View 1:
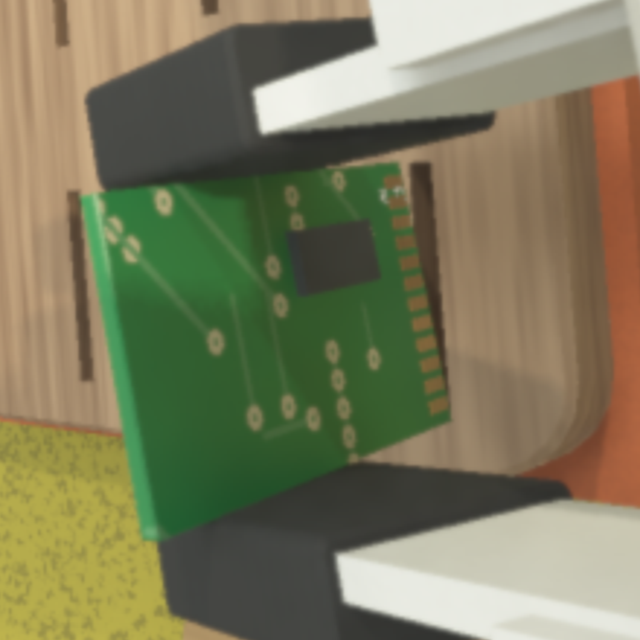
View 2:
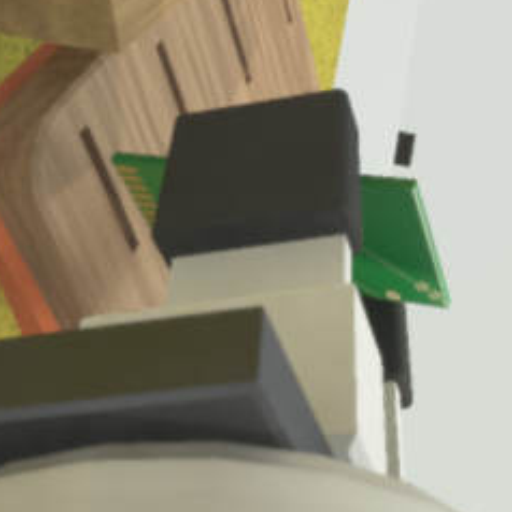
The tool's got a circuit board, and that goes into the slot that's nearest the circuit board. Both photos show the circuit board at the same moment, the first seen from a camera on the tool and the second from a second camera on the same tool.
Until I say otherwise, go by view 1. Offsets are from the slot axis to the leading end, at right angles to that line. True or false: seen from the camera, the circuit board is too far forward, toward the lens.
True
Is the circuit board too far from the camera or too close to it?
Too close to the camera, by 2.7 mm.
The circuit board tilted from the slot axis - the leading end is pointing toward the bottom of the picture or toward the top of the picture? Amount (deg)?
Up, 2 deg
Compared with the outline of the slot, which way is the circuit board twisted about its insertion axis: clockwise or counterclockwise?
It's twisted counterclockwise.
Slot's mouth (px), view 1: x=429, y=287
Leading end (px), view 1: x=418, y=290
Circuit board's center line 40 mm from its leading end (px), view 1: x=173, y=351
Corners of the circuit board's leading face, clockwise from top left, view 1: x=384, y=164, x=400, y=161, x=453, y=420, x=436, y=420
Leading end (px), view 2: x=144, y=211
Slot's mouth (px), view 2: x=111, y=192
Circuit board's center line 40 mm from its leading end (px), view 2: x=384, y=241
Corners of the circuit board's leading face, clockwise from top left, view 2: x=114, y=151, x=175, y=257, x=171, y=266, x=108, y=159
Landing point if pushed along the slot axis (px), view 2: x=103, y=205
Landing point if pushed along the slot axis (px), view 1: x=455, y=283
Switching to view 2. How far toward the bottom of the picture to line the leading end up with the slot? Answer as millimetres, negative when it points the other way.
-2.3
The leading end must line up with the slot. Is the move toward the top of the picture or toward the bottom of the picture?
Up
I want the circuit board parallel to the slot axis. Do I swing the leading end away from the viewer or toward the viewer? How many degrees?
Toward, 1 deg
